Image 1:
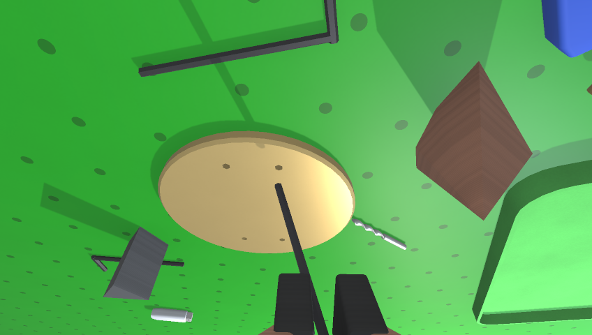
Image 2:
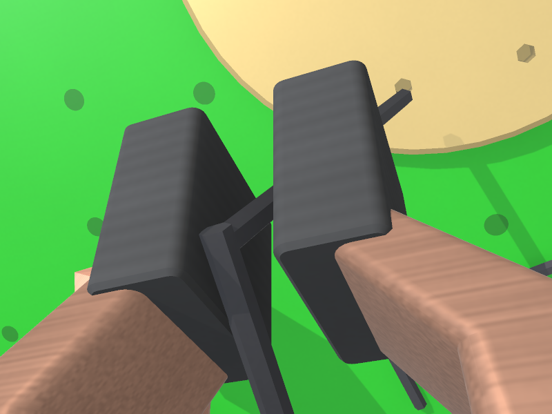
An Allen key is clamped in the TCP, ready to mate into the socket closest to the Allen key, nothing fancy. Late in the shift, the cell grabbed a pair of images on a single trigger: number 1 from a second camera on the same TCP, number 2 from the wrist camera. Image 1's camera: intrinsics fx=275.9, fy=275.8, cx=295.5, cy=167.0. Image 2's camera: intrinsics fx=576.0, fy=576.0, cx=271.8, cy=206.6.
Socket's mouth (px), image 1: (278, 167)
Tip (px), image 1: (277, 184)
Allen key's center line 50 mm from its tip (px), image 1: (315, 310)
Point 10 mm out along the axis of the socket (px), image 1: (277, 185)
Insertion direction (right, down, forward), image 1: [0.02, -0.74, 0.68]
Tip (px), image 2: (404, 96)
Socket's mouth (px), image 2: (403, 87)
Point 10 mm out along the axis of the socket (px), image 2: (405, 93)
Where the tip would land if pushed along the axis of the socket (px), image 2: (402, 89)
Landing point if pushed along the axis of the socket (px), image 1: (279, 167)
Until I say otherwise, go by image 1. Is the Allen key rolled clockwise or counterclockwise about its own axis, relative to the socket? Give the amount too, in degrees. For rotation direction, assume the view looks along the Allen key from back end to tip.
0 degrees
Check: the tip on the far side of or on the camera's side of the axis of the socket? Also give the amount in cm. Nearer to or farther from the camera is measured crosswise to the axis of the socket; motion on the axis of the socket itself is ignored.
Camera's side, 0.05 cm
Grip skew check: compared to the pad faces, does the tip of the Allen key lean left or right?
Left
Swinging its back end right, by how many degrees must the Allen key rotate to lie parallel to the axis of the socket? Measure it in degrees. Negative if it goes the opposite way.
-17
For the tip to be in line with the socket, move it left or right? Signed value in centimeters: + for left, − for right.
+0.02
